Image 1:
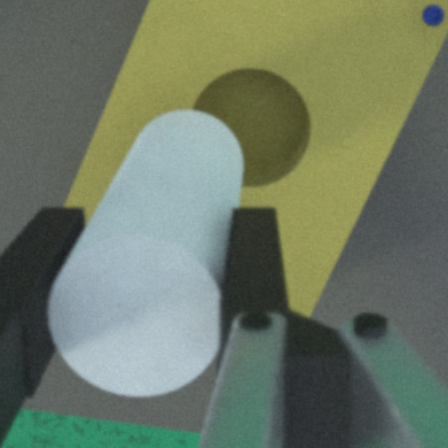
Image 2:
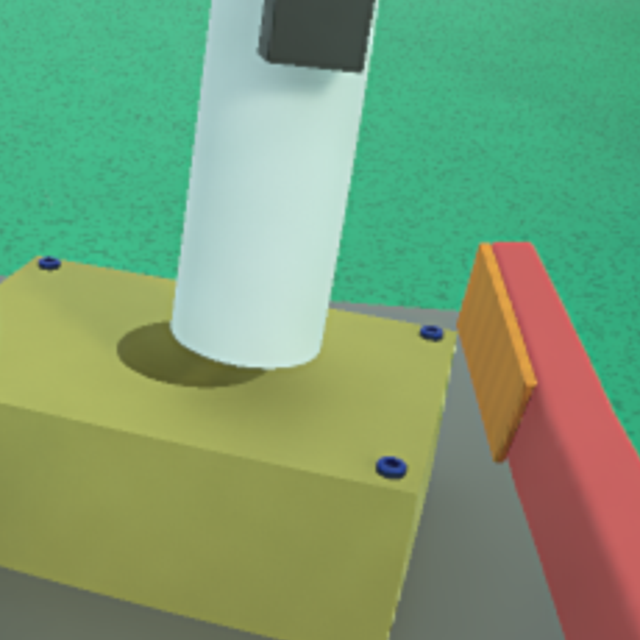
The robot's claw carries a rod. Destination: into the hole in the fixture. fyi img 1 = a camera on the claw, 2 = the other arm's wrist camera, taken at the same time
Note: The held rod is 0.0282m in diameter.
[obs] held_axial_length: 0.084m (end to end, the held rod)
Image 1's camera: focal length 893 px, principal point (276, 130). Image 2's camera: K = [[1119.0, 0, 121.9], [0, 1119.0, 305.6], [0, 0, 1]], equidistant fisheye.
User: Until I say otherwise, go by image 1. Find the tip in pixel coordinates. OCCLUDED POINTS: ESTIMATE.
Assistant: (187, 164)

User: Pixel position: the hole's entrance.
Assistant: (250, 128)

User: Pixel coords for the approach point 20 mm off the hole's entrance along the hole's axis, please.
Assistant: (247, 144)

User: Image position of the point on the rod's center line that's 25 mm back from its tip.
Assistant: (176, 197)

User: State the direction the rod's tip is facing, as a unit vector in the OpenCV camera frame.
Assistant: [0.00, -0.25, 0.97]

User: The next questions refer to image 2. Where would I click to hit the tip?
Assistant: (246, 334)

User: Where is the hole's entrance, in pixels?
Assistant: (194, 352)

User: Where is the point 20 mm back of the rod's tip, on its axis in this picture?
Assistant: (261, 233)

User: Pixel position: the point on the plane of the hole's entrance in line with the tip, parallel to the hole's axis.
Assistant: (240, 387)

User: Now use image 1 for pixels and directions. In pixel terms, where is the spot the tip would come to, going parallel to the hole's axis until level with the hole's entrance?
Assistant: (191, 154)

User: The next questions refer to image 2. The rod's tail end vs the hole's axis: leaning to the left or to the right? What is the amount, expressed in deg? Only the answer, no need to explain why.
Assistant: 3° right

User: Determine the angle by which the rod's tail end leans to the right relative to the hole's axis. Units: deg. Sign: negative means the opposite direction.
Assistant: 3

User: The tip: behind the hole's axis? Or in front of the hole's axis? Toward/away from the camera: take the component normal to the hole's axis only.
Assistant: in front

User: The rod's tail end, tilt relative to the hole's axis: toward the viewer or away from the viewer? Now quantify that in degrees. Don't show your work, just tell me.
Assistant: 1° away

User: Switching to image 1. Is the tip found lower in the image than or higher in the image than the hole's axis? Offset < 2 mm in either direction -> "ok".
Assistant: lower

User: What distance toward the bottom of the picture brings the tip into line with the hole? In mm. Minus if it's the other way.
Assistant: -7.0
